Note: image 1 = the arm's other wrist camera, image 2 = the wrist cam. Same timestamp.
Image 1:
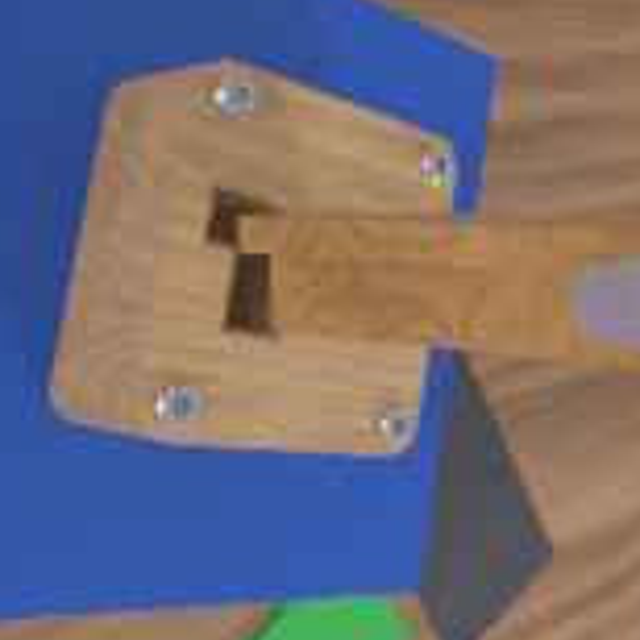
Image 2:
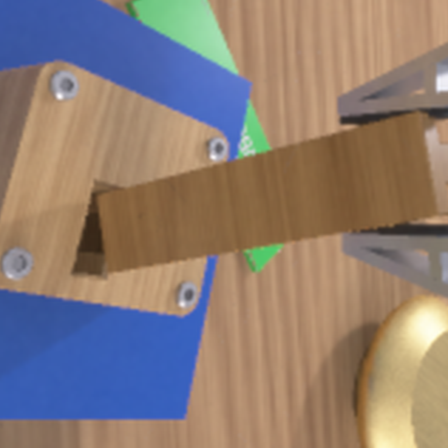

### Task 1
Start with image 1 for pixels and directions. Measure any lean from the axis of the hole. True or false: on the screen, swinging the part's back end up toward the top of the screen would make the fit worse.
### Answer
False
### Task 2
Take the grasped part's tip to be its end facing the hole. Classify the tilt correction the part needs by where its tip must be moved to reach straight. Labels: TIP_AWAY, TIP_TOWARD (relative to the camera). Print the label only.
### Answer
TIP_AWAY
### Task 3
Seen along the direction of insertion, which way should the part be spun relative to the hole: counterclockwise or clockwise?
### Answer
It should be spun clockwise.
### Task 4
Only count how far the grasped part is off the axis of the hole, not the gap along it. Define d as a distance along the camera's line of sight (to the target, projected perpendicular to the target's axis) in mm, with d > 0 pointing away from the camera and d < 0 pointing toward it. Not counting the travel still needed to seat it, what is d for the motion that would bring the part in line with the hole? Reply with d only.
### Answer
-1.2
